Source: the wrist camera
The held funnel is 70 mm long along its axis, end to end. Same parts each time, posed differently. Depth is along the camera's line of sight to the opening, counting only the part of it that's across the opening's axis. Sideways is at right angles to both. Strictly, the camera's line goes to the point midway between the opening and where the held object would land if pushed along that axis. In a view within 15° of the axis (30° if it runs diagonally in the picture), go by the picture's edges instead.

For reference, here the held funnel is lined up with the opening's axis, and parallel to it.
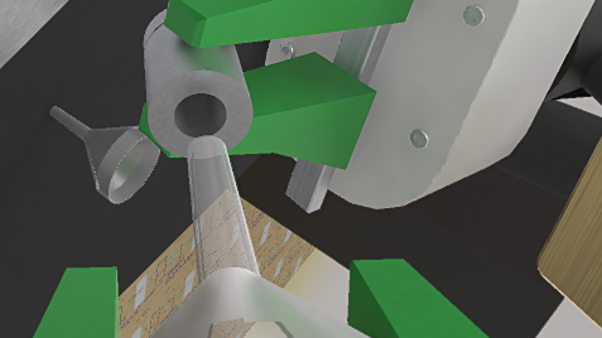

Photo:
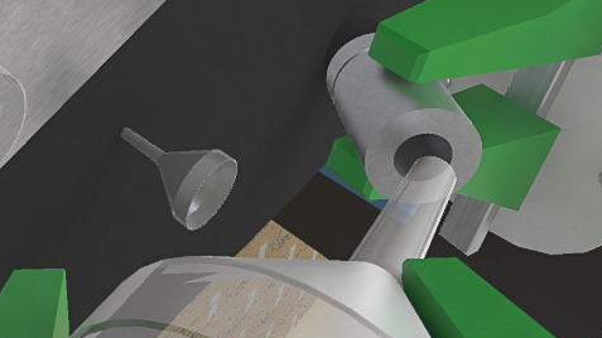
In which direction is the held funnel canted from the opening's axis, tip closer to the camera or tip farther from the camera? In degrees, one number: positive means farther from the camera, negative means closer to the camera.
+20.7
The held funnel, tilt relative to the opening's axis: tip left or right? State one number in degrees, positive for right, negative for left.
+27.9
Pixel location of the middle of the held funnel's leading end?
[433, 174]
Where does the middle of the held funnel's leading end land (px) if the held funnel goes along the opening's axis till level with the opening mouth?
[423, 157]

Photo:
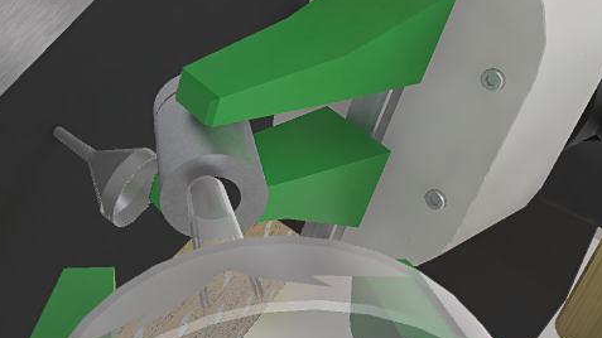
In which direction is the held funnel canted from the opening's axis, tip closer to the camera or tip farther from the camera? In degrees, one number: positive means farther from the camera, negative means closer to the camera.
+14.6
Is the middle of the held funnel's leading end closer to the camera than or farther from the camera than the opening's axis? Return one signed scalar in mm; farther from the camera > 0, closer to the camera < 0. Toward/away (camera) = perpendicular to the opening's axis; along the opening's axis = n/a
-3.6
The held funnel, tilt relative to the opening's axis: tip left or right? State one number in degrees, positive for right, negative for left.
-2.3
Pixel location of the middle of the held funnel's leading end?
[205, 194]
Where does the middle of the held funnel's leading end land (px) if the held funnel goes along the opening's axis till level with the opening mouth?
[204, 183]

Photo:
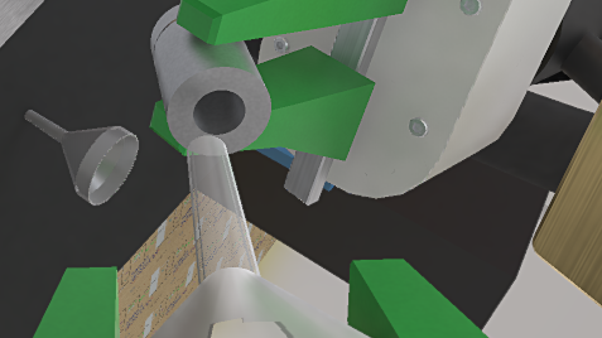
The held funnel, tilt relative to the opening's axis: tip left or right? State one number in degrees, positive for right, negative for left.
+3.8
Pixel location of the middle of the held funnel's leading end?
[206, 151]
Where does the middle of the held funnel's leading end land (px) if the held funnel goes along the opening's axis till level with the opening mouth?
[196, 116]

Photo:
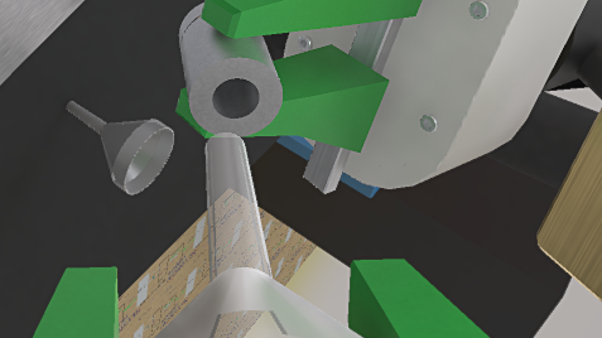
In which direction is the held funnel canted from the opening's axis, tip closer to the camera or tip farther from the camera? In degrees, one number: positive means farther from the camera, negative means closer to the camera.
-0.3
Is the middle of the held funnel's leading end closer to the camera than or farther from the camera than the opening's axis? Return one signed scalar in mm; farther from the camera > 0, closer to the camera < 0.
-8.0
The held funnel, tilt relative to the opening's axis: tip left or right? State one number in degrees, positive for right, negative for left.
+3.3
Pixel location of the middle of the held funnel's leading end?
[225, 148]
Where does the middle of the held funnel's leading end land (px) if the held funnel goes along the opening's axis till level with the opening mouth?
[208, 71]

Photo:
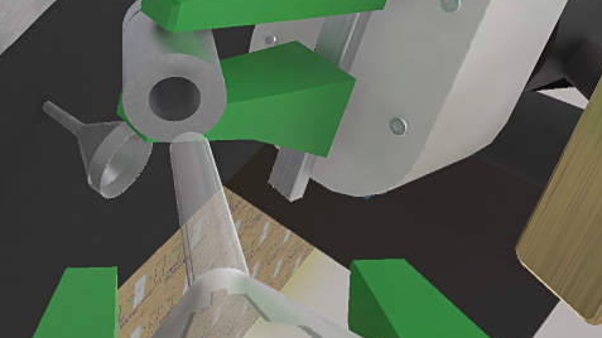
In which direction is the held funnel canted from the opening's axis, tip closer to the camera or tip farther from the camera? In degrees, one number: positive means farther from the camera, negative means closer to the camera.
-1.9
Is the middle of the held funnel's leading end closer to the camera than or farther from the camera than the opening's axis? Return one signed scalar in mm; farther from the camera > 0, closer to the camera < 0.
+1.6
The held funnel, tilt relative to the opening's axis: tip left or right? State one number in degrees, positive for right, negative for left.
-2.8
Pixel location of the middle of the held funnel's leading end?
[189, 148]
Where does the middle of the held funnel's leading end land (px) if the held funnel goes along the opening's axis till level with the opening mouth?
[183, 105]

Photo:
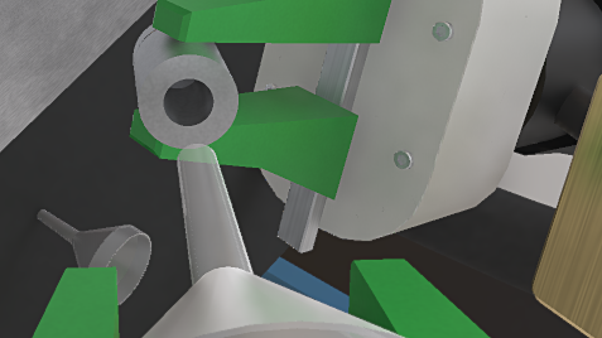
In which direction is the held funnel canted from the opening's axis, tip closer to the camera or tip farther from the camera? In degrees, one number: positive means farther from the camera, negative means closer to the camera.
-8.2
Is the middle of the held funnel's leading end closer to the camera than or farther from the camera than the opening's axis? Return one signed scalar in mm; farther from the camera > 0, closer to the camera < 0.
+3.7
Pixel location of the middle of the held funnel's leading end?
[196, 160]
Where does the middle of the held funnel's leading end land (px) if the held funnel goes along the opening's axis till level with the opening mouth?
[185, 121]

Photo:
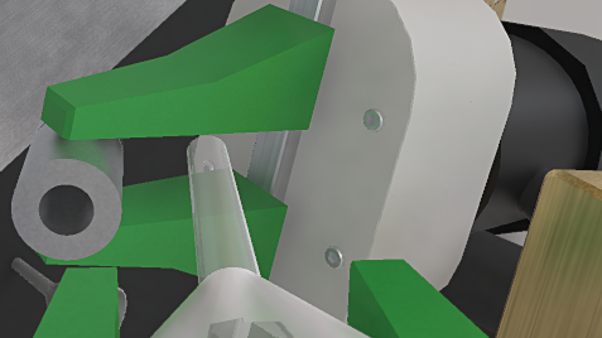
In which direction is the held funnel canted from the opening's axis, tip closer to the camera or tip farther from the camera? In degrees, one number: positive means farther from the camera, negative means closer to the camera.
-13.1
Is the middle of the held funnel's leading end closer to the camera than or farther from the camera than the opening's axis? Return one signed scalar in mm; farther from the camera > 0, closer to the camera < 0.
-11.2
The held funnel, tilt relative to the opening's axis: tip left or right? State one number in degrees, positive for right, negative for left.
-0.6
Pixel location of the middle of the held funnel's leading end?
[206, 151]
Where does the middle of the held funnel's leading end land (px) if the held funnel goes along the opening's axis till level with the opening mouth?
[206, 149]
